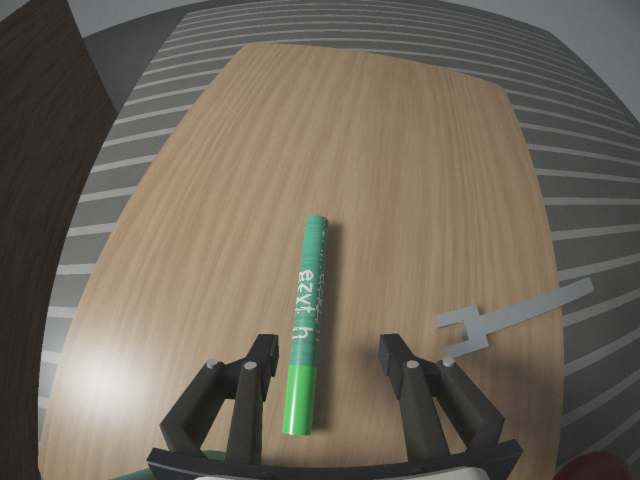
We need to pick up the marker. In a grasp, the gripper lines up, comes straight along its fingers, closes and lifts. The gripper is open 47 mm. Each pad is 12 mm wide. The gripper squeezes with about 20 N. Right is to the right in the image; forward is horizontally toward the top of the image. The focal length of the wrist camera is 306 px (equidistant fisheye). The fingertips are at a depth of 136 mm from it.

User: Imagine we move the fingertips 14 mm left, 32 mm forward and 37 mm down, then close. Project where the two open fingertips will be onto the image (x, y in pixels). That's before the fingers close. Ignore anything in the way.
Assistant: (265, 303) and (341, 304)

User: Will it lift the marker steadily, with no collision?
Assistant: Yes.
